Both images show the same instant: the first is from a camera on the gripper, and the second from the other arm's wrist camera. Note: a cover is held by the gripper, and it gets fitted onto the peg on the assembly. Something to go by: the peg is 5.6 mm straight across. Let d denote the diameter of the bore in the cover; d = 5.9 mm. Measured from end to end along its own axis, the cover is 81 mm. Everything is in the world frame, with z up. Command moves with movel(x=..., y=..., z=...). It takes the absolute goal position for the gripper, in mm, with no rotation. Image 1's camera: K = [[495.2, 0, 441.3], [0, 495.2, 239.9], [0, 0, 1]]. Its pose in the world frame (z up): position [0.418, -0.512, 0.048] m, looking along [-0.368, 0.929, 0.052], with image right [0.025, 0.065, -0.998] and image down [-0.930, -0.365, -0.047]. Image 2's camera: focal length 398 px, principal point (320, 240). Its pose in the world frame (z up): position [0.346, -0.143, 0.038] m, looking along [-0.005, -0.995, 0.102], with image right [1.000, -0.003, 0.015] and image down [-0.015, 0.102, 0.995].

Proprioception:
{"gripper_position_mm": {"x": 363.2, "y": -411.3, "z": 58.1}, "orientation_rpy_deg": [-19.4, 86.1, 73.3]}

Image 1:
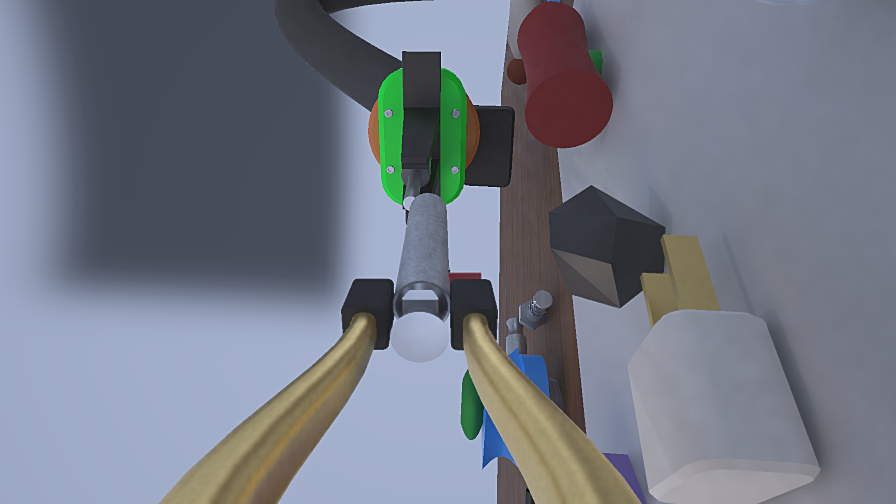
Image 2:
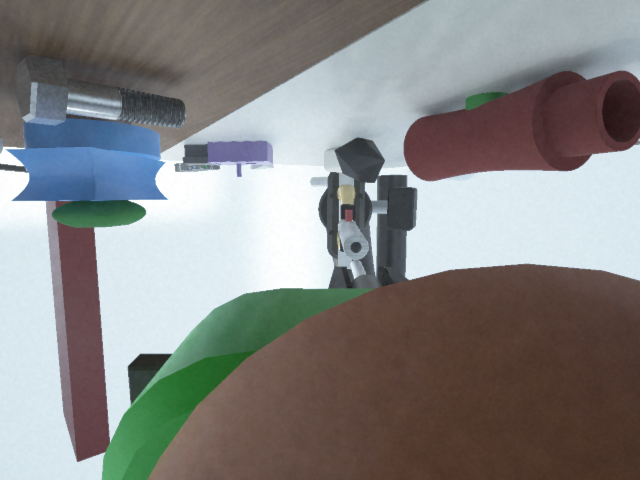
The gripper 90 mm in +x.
movel(x=453.2, y=-411.3, z=58.1)
